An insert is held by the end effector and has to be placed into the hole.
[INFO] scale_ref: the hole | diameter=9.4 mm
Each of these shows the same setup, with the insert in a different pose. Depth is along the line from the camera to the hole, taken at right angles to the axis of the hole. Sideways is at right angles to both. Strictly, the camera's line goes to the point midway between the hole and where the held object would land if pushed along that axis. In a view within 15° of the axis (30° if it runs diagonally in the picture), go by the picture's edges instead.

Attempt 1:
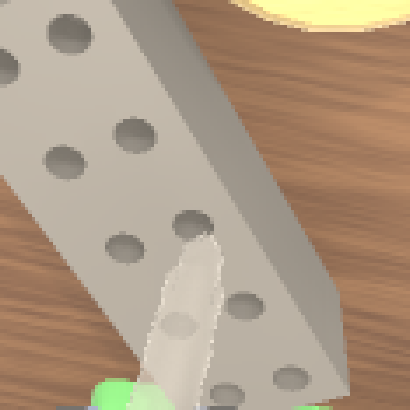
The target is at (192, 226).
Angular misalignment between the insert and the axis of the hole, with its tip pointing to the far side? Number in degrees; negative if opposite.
0
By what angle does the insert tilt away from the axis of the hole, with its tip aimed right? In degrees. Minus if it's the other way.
7
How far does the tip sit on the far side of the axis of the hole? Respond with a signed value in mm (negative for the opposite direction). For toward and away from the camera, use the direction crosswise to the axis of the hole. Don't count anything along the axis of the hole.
-3.1
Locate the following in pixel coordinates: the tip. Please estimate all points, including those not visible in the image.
(206, 240)

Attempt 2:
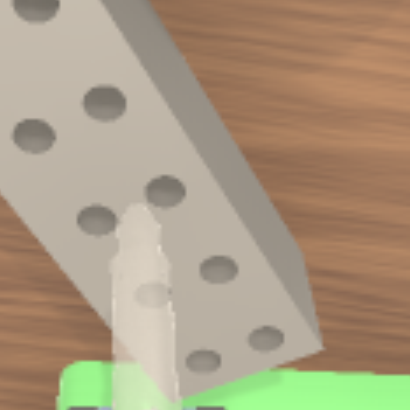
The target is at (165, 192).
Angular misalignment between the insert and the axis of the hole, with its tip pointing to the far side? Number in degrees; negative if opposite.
-11
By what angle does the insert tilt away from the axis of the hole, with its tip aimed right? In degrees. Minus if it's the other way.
-3
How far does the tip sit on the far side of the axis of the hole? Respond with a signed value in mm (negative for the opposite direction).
-4.8
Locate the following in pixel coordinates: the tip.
(137, 209)

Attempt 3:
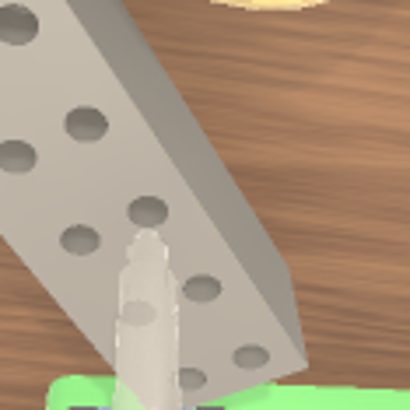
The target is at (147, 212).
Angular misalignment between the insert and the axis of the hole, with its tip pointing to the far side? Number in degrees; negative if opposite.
0
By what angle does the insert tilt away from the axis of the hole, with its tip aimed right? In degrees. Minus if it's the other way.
0
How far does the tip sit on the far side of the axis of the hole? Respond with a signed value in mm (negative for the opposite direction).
0.0
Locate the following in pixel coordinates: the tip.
(147, 235)

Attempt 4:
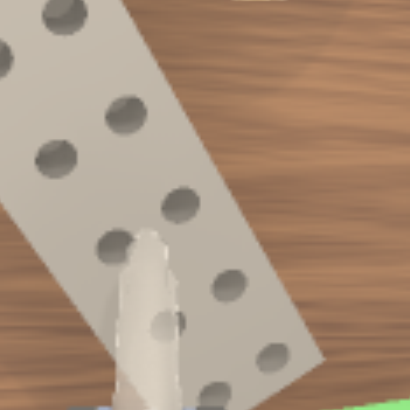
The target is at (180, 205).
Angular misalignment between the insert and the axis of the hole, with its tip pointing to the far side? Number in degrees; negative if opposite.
-3
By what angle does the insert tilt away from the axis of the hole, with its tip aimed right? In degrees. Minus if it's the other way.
20
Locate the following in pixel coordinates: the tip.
(147, 235)
